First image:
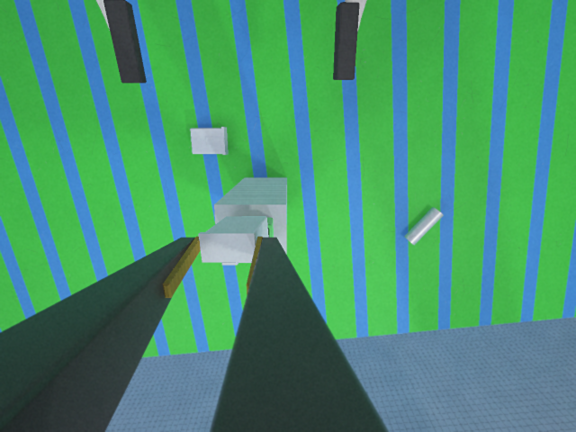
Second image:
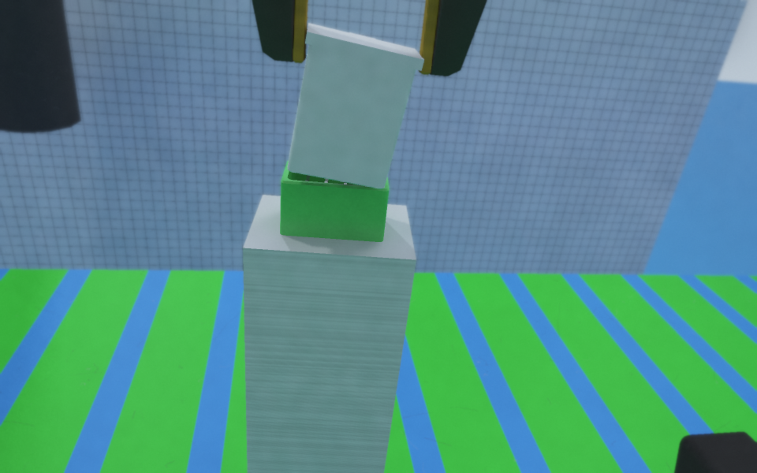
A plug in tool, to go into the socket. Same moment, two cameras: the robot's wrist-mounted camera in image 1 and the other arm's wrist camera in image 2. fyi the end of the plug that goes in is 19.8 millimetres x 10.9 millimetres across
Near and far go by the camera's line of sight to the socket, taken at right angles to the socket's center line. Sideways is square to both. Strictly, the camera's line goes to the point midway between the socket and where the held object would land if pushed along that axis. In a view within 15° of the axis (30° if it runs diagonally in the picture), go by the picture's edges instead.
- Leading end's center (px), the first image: [246, 227]
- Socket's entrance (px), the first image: [247, 238]
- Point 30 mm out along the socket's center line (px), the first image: [237, 264]
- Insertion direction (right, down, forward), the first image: [0.00, -0.25, 0.97]
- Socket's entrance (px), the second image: [336, 173]
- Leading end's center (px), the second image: [335, 171]
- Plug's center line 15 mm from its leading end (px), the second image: [351, 100]
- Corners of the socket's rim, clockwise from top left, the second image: [292, 160], [381, 167], [383, 187], [286, 179]
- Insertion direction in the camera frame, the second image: [-0.09, 0.88, 0.47]
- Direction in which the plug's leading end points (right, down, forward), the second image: [-0.23, 0.86, 0.45]
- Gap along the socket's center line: 3.0 mm
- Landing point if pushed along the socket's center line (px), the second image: [335, 184]
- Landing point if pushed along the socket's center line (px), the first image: [247, 225]

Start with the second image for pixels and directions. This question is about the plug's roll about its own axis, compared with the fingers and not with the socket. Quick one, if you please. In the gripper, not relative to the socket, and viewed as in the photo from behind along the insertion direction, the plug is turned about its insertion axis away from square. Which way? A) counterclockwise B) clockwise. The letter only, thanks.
A

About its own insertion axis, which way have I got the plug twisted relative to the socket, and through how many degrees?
Counterclockwise, through 3 degrees.

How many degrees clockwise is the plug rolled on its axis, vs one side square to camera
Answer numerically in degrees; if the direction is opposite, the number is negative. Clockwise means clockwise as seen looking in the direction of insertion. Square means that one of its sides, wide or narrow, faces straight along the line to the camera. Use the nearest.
-6

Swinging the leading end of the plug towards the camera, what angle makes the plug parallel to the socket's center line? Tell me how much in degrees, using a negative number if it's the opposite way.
0

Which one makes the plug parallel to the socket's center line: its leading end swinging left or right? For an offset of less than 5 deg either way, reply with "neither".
Right

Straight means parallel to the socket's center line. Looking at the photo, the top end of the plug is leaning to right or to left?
right

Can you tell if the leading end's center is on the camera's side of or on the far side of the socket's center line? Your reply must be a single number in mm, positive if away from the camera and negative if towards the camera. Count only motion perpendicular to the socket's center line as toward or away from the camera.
-6.4

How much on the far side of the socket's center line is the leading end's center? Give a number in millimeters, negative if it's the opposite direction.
-6.4

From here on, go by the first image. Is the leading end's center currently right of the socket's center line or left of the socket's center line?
Left

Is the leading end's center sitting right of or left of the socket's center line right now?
Left
